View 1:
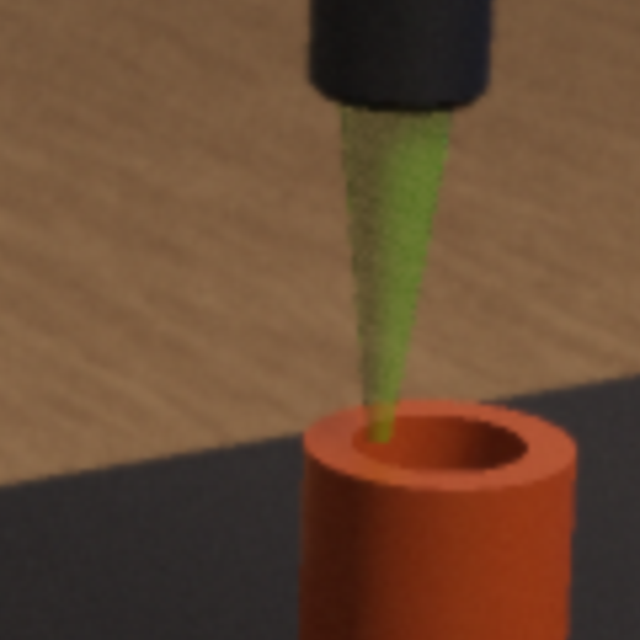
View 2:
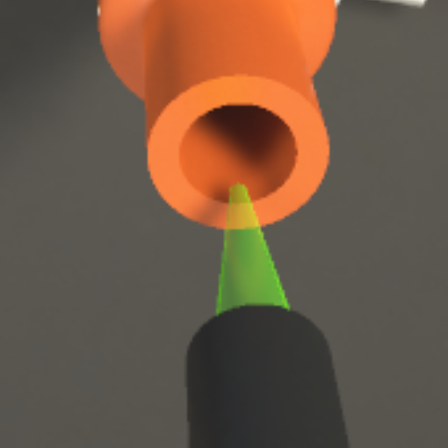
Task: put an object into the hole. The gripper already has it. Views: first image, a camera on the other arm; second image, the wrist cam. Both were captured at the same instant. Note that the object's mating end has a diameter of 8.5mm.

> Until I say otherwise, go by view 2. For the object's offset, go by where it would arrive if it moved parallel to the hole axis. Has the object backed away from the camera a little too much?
Yes

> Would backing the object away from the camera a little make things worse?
Yes
